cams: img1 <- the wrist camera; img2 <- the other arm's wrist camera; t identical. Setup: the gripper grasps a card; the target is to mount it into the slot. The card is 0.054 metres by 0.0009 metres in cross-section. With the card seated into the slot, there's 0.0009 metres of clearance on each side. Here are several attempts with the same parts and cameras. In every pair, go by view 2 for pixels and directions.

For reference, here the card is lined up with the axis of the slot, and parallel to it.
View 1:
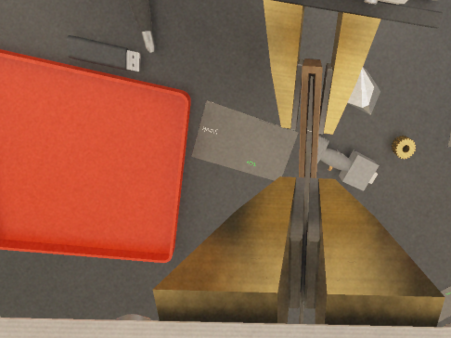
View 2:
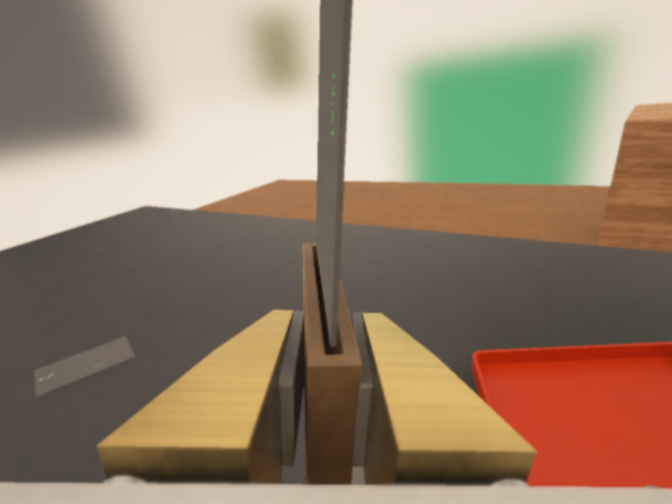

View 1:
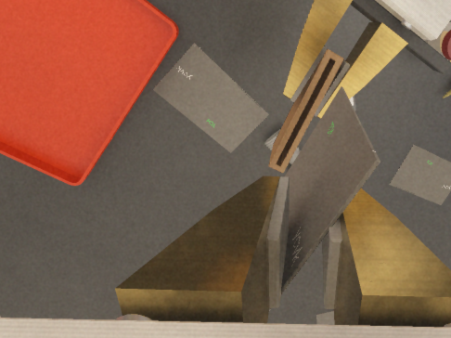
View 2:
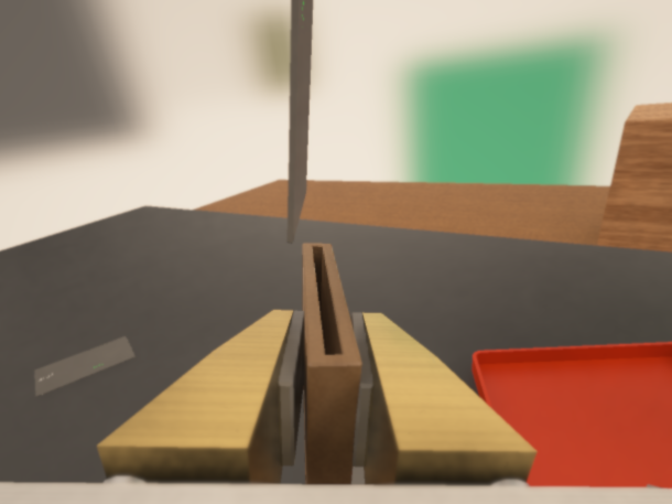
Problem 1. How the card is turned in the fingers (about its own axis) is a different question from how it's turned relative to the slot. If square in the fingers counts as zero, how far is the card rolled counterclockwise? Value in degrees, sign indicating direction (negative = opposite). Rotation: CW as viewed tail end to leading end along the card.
-29
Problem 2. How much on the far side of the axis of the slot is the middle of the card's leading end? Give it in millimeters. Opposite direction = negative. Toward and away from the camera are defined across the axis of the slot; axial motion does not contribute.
5.9
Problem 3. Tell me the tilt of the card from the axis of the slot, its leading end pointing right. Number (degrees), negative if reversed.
-2
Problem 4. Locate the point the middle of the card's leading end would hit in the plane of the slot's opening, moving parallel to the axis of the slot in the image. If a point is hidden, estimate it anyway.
(299, 274)
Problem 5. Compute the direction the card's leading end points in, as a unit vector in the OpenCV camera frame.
[-0.09, 0.89, 0.45]

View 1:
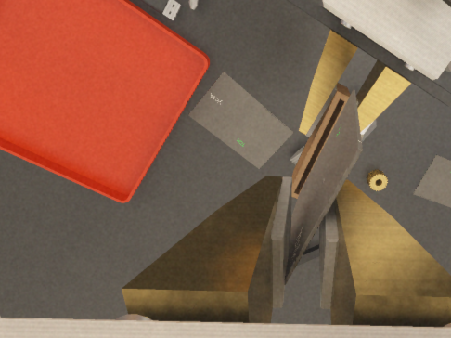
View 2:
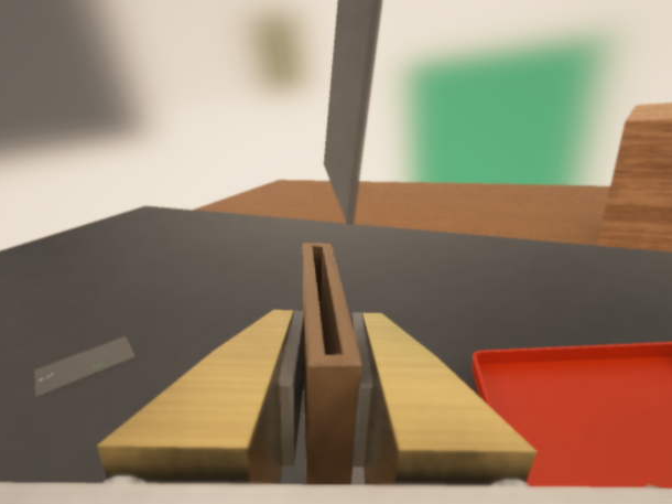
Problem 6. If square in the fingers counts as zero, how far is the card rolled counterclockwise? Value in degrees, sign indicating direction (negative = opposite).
-23
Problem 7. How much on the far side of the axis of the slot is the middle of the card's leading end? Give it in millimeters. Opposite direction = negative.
-9.8
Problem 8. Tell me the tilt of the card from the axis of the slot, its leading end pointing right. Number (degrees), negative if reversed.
-4
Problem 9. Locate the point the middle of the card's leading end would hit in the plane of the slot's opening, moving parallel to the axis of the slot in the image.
(328, 304)
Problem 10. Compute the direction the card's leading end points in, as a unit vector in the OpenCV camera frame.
[-0.13, 0.87, 0.47]

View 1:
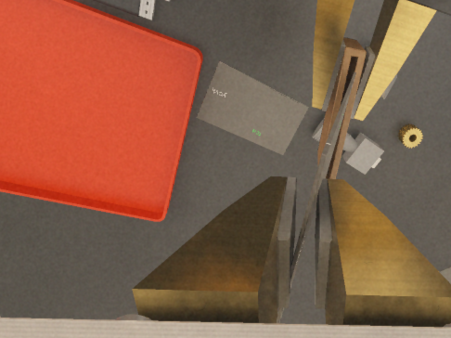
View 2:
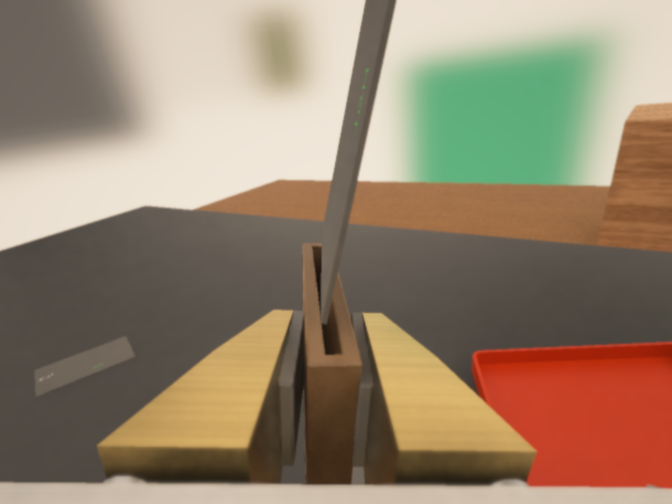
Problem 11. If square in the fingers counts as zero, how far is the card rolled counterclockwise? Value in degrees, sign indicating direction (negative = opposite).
-11
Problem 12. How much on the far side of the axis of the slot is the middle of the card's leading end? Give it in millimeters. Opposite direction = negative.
4.3
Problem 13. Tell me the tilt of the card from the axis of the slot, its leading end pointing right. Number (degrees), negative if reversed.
-9
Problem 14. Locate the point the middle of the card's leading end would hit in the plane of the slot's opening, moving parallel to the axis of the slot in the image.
(323, 277)
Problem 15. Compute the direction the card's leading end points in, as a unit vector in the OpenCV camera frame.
[-0.22, 0.86, 0.46]

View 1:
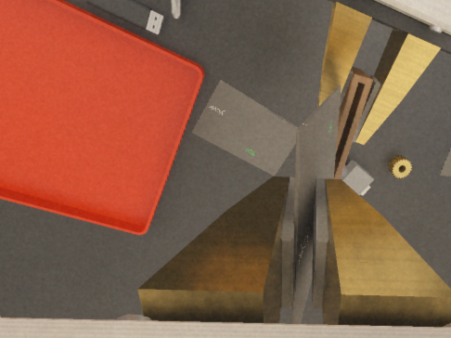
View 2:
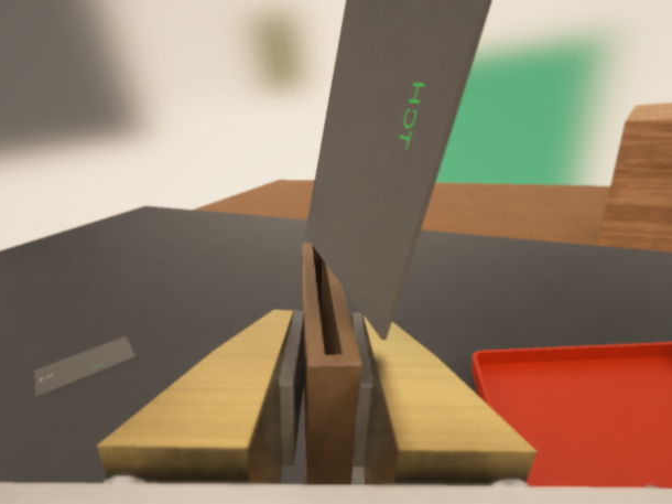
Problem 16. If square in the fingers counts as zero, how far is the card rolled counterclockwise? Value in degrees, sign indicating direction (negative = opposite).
0
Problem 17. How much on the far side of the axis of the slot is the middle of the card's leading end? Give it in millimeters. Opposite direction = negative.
1.7
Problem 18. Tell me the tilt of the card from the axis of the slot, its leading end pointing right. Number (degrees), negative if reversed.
-10
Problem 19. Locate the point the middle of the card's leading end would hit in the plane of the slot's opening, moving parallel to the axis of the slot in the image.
(335, 282)
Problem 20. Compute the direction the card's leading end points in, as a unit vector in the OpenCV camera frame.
[-0.22, 0.86, 0.46]

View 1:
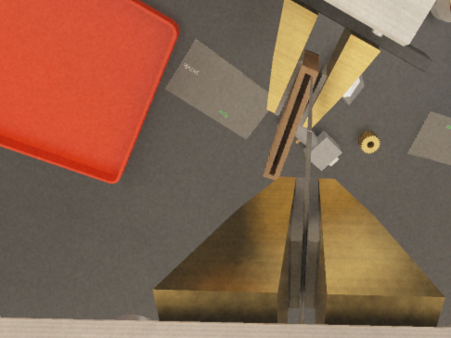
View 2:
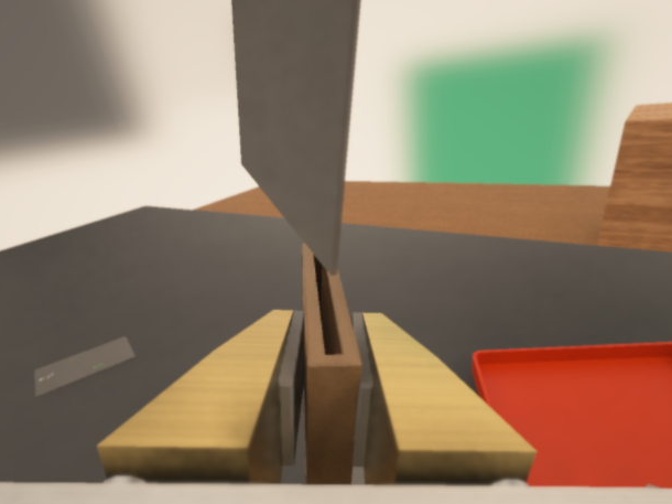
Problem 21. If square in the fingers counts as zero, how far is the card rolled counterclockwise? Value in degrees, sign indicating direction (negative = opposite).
0
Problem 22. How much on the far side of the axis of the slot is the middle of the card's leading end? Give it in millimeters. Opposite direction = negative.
-6.0
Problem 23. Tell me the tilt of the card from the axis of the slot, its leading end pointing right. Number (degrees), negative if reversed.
-2
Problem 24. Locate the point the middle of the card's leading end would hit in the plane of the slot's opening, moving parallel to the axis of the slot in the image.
(278, 295)
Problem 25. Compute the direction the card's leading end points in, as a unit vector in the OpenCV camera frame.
[-0.10, 0.81, 0.58]
